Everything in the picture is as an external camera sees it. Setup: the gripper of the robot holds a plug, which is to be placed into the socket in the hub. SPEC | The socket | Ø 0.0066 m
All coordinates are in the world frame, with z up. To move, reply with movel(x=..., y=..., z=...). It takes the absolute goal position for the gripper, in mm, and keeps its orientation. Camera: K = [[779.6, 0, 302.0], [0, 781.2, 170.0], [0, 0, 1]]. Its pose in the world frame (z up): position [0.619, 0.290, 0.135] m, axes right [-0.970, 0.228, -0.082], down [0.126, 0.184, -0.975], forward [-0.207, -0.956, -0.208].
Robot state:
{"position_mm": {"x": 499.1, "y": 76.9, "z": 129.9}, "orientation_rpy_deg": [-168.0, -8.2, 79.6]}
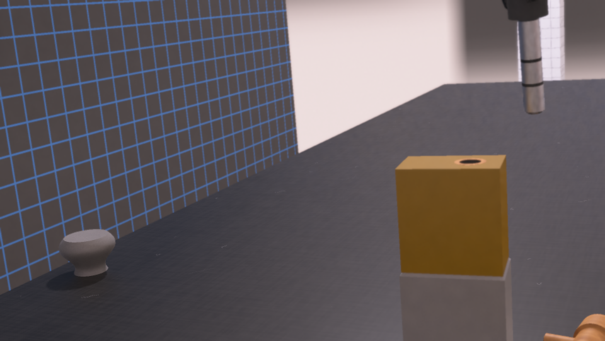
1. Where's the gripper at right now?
{"x": 499.1, "y": 76.9, "z": 129.9}

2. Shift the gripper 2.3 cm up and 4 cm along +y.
movel(x=499.1, y=116.9, z=152.9)
